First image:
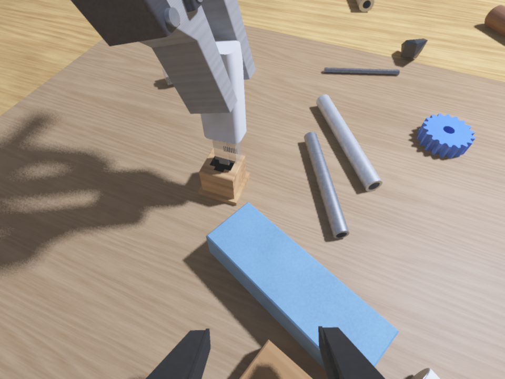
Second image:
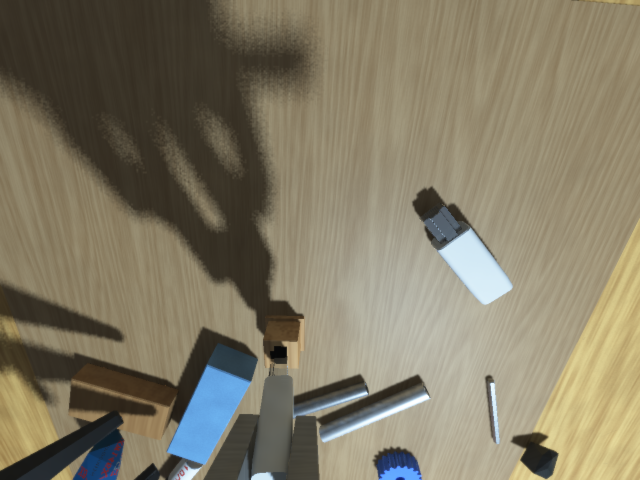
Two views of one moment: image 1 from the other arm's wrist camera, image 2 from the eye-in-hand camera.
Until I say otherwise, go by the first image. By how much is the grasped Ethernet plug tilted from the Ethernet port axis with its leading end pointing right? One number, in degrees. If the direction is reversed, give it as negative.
1

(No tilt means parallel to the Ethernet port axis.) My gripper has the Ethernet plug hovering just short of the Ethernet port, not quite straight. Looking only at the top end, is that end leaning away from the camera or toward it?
Away from the camera.

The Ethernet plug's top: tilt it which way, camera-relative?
Toward the camera.

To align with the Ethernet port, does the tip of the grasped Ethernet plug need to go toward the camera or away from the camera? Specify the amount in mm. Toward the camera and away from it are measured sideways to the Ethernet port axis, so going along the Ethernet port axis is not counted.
away, 1 mm
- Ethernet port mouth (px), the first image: (222, 163)
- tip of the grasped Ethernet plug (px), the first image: (228, 157)
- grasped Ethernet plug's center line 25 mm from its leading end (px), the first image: (223, 115)
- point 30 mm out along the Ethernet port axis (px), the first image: (217, 118)
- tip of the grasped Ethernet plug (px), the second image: (281, 366)
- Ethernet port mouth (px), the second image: (280, 355)
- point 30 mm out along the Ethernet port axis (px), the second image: (269, 407)
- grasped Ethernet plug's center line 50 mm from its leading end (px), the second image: (272, 471)
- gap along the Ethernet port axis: 5 mm
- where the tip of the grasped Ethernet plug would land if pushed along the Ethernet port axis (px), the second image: (282, 360)
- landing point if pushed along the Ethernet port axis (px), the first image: (228, 163)
